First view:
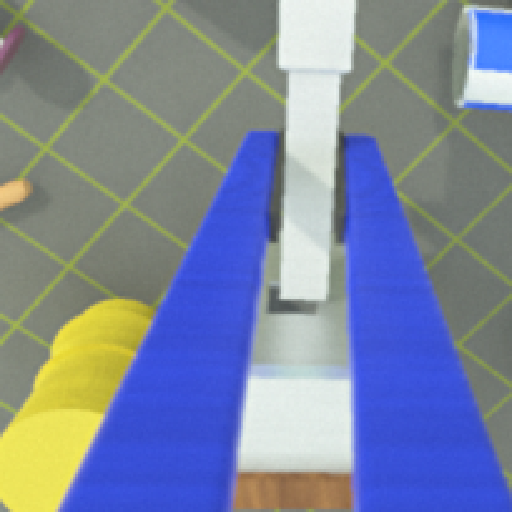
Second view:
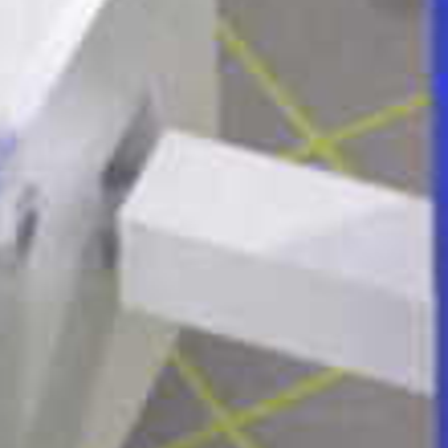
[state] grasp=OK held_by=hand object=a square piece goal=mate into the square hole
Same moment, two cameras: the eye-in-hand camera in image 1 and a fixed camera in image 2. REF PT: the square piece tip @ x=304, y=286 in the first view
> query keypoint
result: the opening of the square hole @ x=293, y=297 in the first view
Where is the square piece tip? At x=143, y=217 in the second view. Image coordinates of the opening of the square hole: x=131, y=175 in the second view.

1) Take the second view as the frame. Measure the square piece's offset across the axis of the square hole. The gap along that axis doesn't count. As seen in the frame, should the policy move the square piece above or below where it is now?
Above
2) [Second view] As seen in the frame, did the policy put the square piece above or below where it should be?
Below
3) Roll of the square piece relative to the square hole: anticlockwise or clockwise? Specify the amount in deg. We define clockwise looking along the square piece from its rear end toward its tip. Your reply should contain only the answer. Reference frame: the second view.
Clockwise, 1°
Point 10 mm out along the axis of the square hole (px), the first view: x=295, y=253
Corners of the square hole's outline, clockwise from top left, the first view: x=269, y=283, x=318, y=284, x=317, y=313, x=266, y=311
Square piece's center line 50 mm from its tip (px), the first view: x=316, y=42
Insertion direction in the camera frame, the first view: [-0.08, 0.94, 0.34]
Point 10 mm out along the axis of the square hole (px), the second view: x=267, y=212
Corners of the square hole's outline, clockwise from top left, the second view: x=156, y=79, x=158, y=176, x=106, y=271, x=103, y=174
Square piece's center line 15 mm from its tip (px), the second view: x=349, y=275
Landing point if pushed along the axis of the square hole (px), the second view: x=120, y=210
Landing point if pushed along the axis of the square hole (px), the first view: x=304, y=293
